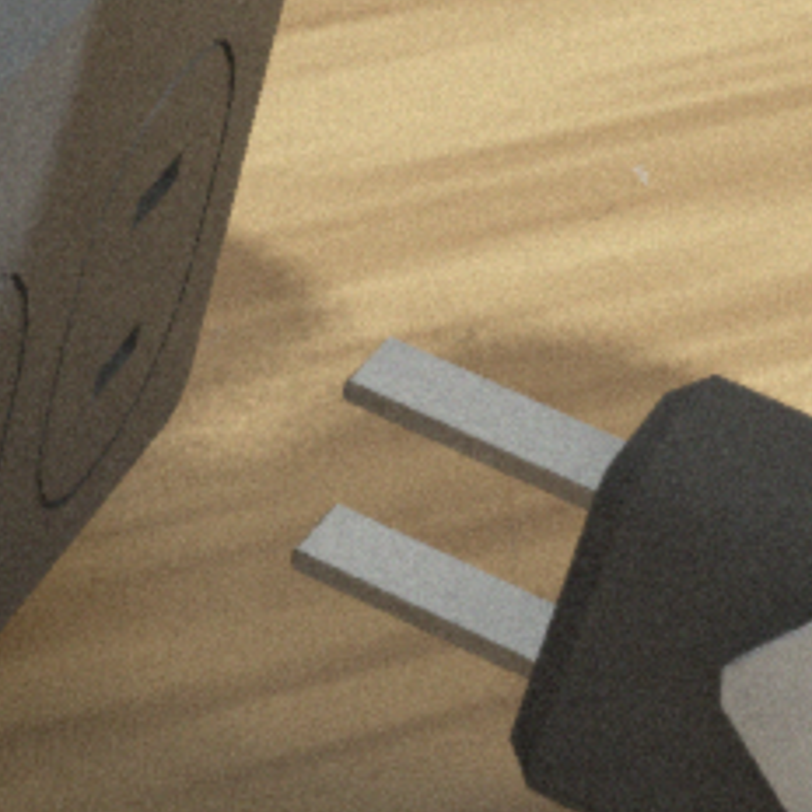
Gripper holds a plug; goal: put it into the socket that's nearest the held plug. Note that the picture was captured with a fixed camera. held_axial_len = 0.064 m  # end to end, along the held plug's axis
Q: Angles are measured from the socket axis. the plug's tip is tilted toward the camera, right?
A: no

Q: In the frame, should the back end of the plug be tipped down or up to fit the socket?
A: up

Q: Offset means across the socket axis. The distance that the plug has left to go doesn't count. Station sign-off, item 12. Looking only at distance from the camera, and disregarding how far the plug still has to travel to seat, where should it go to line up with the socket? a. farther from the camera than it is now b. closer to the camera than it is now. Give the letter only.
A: b

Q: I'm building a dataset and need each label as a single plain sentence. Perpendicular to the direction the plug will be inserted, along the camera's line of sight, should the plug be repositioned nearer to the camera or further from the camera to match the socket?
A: It should be repositioned nearer to the camera.

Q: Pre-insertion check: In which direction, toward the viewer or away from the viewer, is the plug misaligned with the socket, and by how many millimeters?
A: Away from the viewer, 4.2 mm

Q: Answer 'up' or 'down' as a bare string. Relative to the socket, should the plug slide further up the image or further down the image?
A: up
